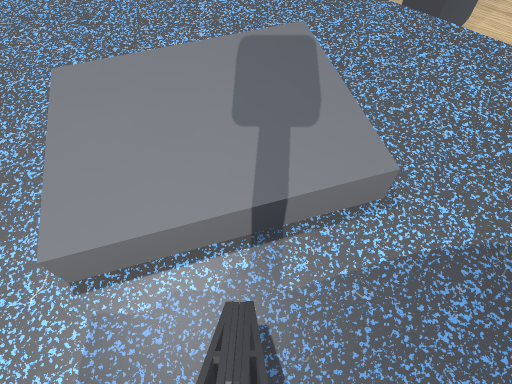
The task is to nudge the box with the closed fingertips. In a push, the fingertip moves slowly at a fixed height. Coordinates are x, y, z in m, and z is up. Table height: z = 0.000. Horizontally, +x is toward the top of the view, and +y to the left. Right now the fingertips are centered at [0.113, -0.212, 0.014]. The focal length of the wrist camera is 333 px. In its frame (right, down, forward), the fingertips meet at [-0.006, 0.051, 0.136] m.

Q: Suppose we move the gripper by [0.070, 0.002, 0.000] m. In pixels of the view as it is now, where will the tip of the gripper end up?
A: [240, 177]

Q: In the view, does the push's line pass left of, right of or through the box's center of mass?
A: Right of it

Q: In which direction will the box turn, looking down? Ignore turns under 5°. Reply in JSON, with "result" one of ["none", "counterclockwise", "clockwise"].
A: {"result": "counterclockwise"}

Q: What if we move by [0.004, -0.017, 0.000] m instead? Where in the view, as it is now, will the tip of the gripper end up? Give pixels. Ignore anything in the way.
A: [282, 306]

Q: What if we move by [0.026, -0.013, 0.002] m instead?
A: [270, 255]

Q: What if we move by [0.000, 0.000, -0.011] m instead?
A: [242, 322]
